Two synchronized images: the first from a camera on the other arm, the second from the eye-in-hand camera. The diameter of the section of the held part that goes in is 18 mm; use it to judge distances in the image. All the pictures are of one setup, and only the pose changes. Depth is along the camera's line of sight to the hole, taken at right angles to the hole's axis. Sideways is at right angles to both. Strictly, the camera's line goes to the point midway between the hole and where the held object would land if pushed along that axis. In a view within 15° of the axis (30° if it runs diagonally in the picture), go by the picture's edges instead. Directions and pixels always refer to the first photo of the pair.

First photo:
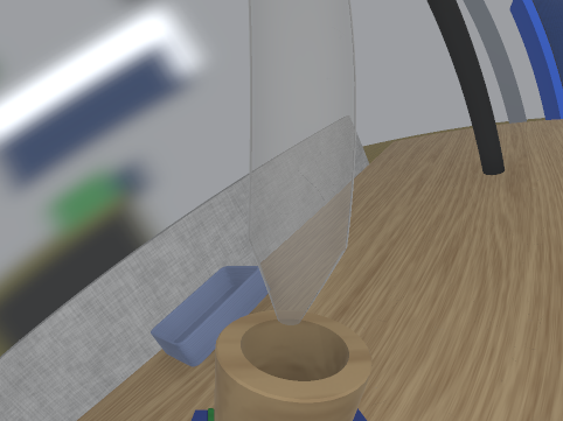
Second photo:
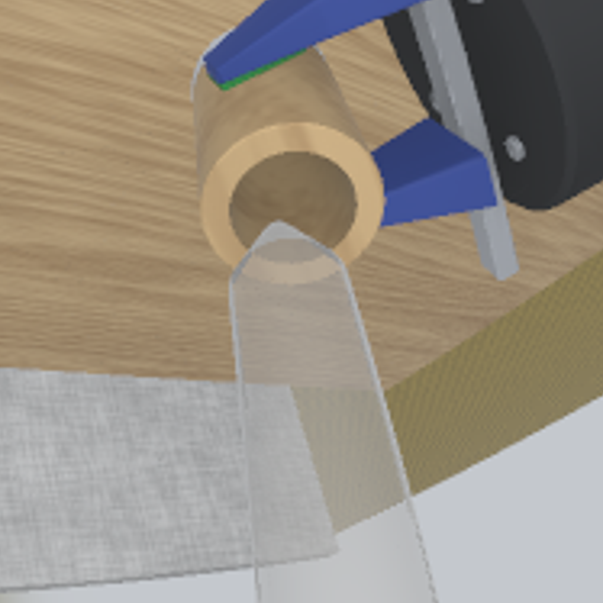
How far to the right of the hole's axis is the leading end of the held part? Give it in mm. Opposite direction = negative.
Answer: -2
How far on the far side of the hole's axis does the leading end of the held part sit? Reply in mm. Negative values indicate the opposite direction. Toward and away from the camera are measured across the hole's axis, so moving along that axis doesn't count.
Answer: +3
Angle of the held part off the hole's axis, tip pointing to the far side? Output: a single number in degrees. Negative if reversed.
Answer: 0
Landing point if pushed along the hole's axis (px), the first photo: [286, 335]

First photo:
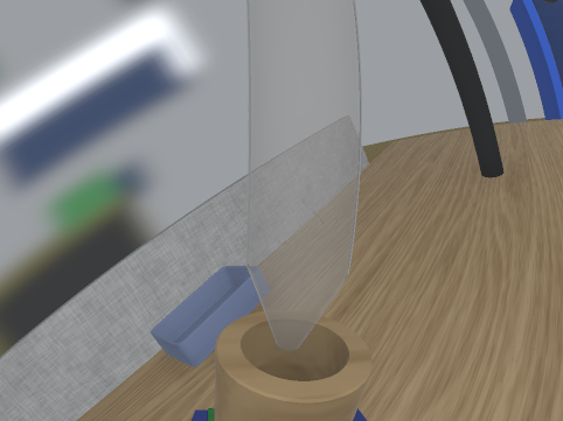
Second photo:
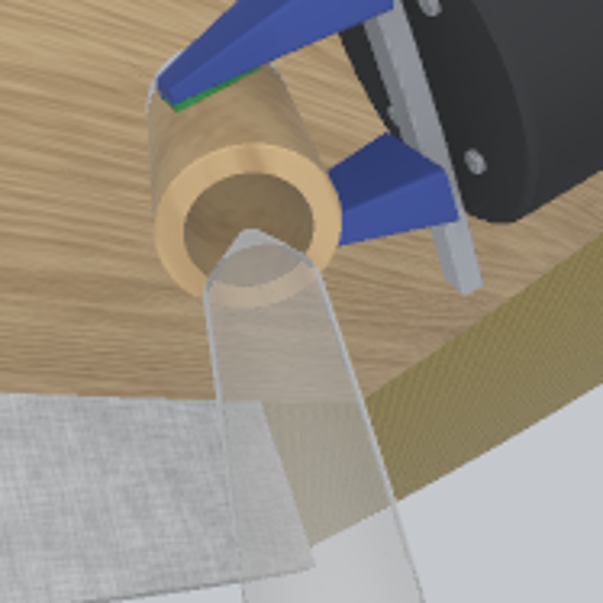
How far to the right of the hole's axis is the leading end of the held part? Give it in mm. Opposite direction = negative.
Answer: -1
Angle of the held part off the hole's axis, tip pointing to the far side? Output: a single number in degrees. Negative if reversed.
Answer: 0
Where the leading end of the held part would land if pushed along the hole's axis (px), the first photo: [287, 344]

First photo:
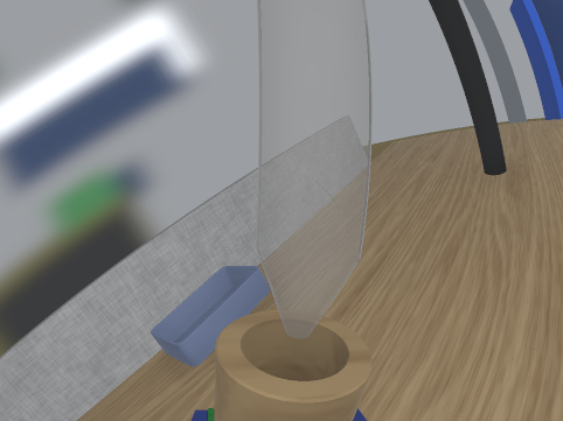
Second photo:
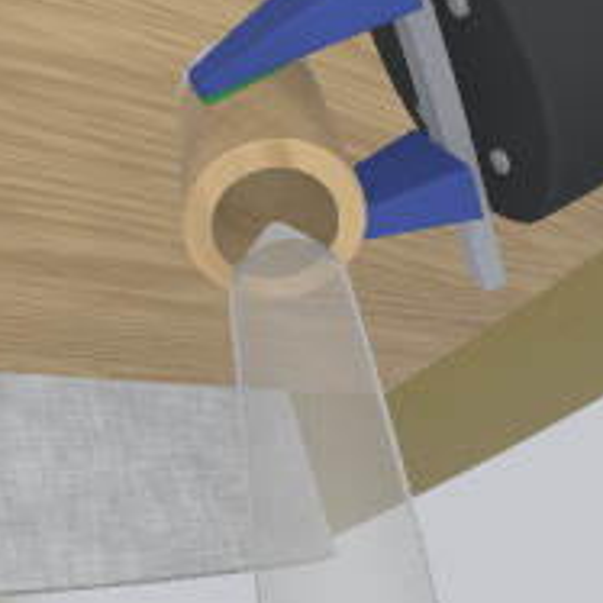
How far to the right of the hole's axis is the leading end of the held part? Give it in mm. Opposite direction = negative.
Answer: 0
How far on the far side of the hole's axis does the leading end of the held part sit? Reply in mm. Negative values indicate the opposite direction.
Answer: 0
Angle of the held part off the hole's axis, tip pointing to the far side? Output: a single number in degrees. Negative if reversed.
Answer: 0
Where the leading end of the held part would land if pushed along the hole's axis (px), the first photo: [295, 345]

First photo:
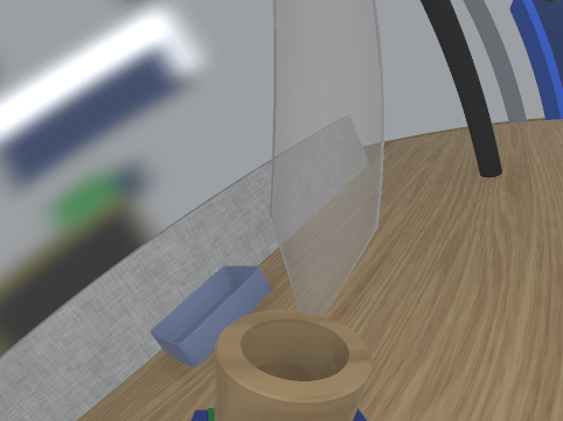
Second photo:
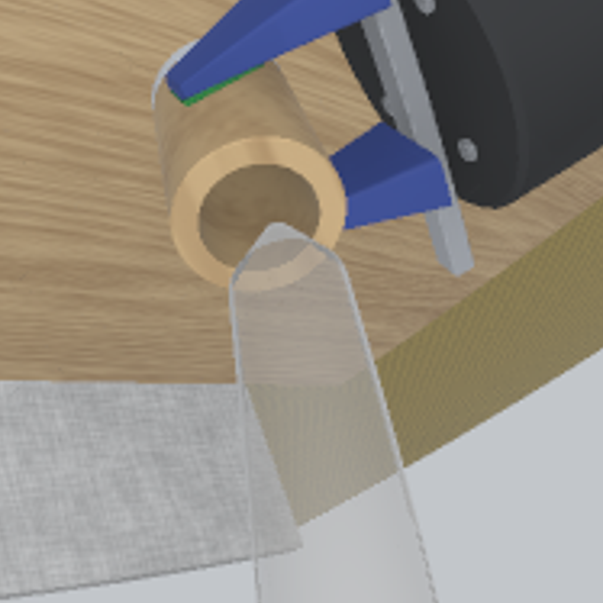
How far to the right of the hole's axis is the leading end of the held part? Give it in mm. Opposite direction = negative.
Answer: +2
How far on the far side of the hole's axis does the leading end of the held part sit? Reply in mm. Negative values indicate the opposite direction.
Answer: -2
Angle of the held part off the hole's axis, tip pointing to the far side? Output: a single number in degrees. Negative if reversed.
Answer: -4
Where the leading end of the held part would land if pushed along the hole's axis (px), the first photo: [304, 351]

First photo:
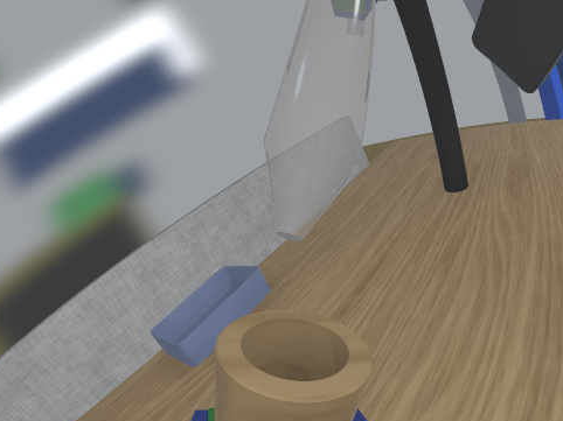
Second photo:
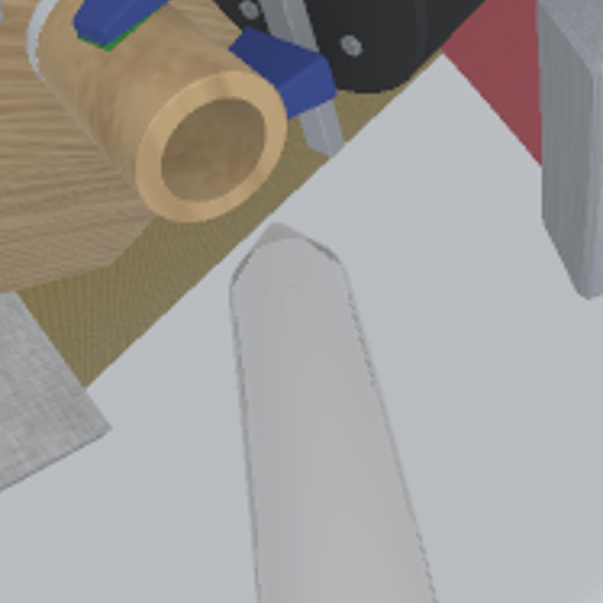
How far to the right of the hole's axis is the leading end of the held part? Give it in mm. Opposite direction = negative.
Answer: -4
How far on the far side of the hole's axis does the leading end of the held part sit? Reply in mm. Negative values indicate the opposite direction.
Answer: 0
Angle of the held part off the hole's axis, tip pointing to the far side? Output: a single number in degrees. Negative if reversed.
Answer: -27
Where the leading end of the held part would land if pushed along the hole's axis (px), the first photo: [277, 342]

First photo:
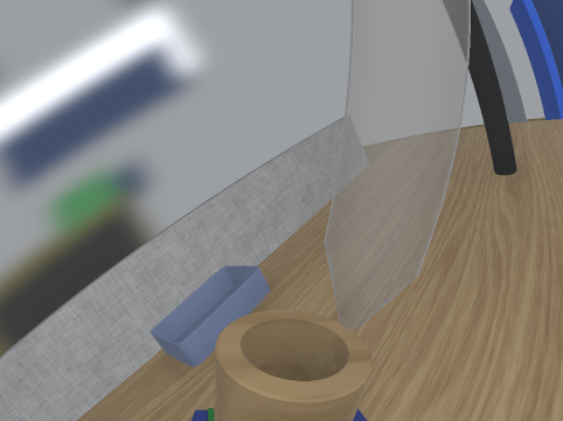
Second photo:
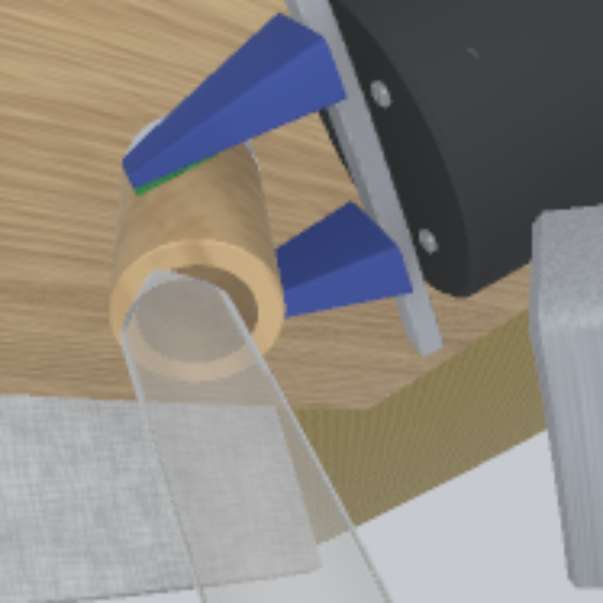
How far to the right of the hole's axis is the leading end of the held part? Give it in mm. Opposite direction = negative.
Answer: +10
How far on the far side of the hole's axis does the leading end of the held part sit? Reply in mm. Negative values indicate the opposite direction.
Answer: +7
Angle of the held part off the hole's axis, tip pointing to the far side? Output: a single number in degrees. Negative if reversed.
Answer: +12
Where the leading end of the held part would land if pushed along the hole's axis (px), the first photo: [345, 337]
